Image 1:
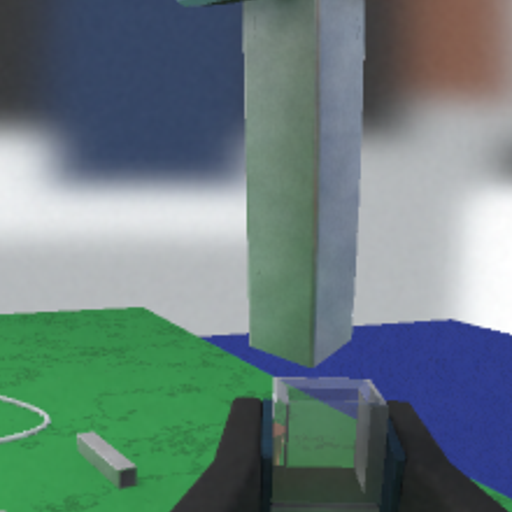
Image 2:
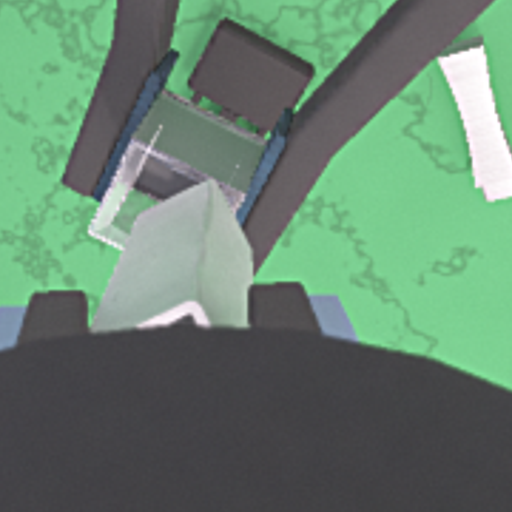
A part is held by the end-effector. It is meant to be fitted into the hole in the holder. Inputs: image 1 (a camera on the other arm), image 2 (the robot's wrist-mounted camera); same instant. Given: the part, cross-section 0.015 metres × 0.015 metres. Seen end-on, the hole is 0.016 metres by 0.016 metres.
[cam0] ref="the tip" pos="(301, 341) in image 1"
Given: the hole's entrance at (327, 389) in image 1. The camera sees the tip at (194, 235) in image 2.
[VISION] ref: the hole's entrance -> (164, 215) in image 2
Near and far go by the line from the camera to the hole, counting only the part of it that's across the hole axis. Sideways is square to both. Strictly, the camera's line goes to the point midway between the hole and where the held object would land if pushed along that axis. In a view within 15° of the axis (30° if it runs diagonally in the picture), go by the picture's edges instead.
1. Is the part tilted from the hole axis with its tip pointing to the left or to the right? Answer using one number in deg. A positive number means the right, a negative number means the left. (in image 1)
0
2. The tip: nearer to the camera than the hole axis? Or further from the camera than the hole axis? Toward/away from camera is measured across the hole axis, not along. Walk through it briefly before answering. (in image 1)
Image 1: tip at (301, 341), hole at (327, 389)
Image 2: tip at (194, 235), hole at (164, 215)
Let g be the gap along the axis, d the offset away from image 1's camera, and s the offset to the right in image 1
s ≈ -5.6 mm
In image 1 it looks 9.0 mm out along the axis: 0.97 g + 0.23 d + 0.01 s = 9.0
In image 2 it looks 0.7 mm out along the axis: 0.51 g + 0.86 d - 0.07 s = 0.7
Solving: g = 10.8 mm, d = -6.0 mm
=> Nearer
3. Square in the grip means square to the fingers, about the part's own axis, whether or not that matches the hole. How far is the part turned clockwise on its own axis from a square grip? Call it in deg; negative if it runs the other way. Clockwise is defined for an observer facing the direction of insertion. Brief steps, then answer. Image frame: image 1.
Across its tip, its midline runs from (270, 330) to (334, 352)
Square in the fingers, that would run from (282, 325) to (321, 358)
So it's rolled about 25° anticlockwise
=> -25
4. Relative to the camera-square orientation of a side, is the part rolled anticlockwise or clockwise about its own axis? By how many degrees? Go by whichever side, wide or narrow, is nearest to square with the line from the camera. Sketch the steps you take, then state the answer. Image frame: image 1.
Across its tip, its midline runs from (270, 330) to (334, 352)
Square to the camera, that would run from (262, 340) to (339, 342)
So it's rolled about 34° clockwise
=> Clockwise, 34°
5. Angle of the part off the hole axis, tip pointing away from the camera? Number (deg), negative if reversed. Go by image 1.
19
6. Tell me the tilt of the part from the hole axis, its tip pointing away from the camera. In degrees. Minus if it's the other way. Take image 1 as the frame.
19
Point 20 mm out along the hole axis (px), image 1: (331, 292)
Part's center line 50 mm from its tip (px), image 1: (304, 76)
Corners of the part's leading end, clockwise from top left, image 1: (247, 345), (291, 317), (353, 337), (312, 369)
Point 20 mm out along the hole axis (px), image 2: (135, 271)
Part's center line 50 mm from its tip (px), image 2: (179, 316)
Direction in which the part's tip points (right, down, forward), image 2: [0.06, -0.20, 0.98]
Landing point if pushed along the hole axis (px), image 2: (207, 206)
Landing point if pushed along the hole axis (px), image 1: (298, 394)
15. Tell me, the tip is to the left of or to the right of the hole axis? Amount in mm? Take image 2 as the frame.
Right, 6.2 mm
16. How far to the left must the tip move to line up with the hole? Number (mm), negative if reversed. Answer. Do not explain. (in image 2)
6.2
